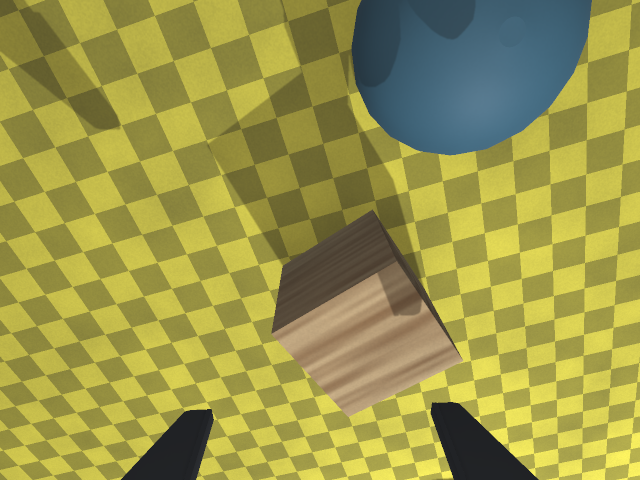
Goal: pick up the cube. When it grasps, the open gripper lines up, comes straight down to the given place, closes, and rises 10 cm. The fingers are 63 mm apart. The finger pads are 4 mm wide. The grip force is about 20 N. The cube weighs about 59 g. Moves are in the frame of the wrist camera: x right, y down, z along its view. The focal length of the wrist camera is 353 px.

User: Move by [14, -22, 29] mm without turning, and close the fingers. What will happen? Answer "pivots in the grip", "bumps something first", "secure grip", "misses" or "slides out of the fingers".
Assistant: secure grip

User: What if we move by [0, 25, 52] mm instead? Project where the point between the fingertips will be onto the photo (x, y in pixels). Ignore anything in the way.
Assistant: [321, 410]

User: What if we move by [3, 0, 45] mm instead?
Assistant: [327, 359]

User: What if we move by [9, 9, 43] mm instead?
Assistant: [344, 382]

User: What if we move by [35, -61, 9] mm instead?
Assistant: [434, 202]

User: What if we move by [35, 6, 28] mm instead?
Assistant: [415, 390]

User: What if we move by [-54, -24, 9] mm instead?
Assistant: [150, 320]

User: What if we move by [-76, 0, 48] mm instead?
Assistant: [143, 356]
